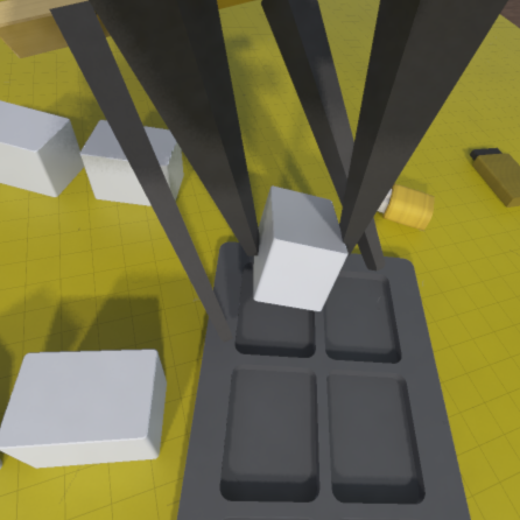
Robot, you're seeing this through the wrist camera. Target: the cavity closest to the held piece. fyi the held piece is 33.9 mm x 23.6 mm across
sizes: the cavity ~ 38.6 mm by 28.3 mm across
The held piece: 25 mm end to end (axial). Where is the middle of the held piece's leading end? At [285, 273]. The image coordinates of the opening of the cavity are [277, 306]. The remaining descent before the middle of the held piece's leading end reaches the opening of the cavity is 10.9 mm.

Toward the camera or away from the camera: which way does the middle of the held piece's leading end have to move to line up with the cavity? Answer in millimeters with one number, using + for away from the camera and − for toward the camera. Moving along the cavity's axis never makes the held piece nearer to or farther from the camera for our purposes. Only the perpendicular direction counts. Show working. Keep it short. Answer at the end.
Leading end at [285, 273], cavity at [277, 306]
Gap along the axis ≈ 10.9 mm
Pushed straight in, it lands at [281, 289]
Its miss has a component of 17.6 px away from the camera
Scale that way ≈ 2.27 px/mm
Offset = 17.6 / 2.27 = 7.8 mm
=> -7.8
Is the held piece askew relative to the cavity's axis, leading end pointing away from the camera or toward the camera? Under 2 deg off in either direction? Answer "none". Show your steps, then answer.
If it were straight, the held piece would be seen about 35° from end-on
It's seen about 53° from end-on
Its tail end leans 53 - 35 = 18° away from the camera, so its leading end points toward the camera
=> Toward
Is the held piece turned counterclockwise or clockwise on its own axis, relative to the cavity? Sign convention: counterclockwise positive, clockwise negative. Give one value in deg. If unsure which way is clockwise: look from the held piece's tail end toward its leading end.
+1
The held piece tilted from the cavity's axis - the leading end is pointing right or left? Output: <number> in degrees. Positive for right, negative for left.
-6
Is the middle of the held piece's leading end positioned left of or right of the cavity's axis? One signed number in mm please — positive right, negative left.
+0.2
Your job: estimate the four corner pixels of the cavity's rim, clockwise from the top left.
[243, 261], [313, 267], [316, 358], [233, 353]
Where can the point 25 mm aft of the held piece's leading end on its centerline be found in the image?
[306, 217]
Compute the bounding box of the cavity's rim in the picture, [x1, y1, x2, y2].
[233, 261, 316, 358]
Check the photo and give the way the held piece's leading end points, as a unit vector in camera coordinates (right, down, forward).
[-0.30, 0.79, 0.54]
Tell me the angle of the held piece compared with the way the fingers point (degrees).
36 deg
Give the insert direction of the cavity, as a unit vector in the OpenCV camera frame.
[-0.15, 0.61, 0.77]
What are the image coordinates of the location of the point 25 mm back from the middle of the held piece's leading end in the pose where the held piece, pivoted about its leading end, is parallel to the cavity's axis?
[295, 229]
